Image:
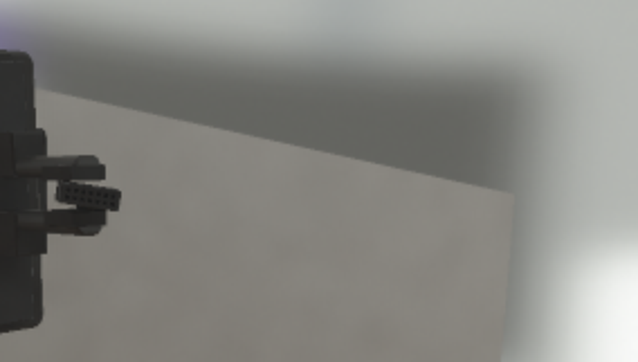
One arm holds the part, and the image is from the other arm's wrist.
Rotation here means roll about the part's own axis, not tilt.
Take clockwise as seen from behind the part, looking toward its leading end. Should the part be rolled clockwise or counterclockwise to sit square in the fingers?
clockwise
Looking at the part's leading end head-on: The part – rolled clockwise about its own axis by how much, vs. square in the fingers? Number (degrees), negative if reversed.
+11
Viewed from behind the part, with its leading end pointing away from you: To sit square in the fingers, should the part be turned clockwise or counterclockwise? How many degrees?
11 degrees clockwise
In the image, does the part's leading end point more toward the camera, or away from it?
toward
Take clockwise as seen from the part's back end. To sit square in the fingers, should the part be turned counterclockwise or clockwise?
clockwise
